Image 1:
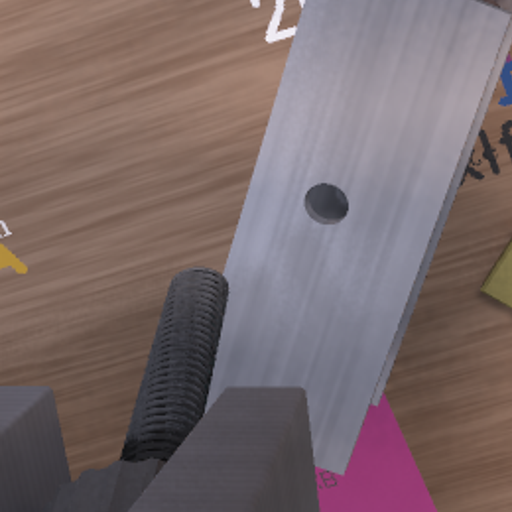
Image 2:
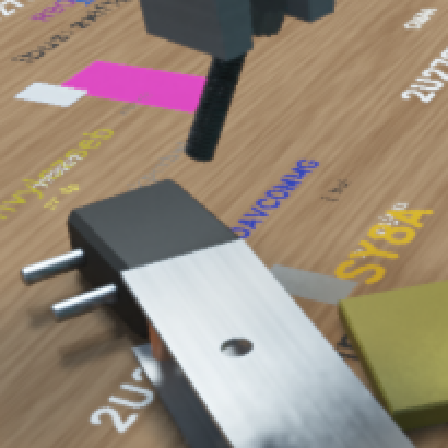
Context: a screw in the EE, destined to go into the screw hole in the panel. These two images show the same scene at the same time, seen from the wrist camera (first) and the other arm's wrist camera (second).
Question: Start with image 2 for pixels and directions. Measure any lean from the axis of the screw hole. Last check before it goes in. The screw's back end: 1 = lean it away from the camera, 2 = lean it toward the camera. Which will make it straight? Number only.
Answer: 1
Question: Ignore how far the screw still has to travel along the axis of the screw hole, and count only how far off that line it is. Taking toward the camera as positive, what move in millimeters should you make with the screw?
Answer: 5.4 mm
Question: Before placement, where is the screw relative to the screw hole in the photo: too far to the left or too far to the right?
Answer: It's too far to the left.
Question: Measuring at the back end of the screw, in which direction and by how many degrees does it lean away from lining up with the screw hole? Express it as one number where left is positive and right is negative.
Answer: -21°
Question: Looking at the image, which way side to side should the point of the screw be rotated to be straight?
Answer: Right
